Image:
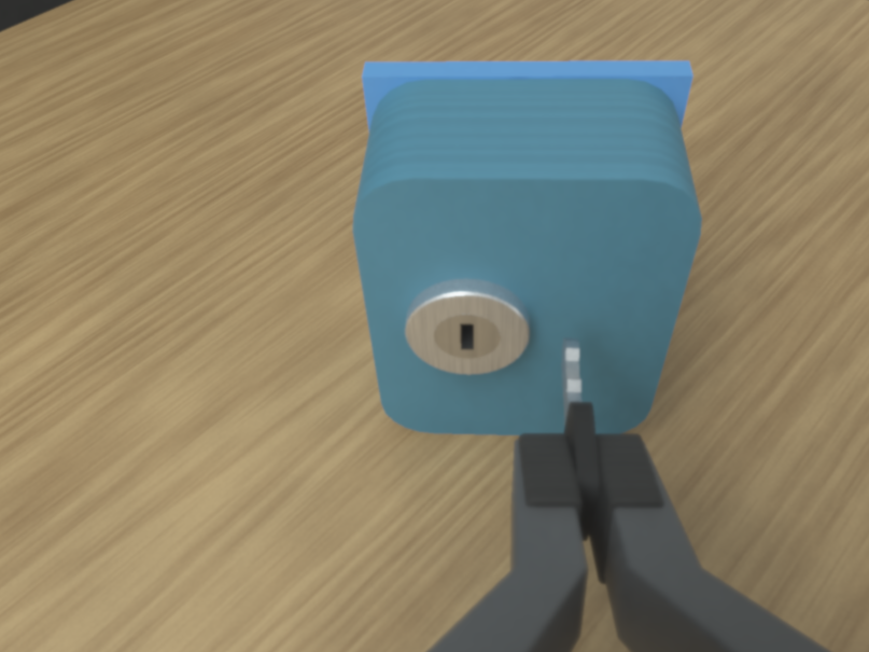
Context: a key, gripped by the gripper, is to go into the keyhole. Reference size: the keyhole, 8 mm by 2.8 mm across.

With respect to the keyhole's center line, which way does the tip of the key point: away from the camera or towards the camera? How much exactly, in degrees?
away, 1.0°
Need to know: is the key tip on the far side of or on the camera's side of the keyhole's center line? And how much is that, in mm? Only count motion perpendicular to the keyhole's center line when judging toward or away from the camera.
camera's side, 2 mm
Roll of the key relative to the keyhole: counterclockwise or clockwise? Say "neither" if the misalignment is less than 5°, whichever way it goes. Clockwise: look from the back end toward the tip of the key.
neither
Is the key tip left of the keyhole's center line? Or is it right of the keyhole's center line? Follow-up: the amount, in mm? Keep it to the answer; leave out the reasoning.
right, 21 mm
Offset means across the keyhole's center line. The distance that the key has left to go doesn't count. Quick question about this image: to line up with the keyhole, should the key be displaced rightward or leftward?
It should be displaced leftward.
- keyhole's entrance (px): (467,336)
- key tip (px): (569,341)
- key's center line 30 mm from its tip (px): (578,471)
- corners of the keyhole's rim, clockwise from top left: (460,323), (473,323), (474,349), (460,349)
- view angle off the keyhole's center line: 49.0°
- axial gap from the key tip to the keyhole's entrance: 4 mm
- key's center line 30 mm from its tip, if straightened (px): (577,472)
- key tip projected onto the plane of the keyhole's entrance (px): (568,328)
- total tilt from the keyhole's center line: 1.0°
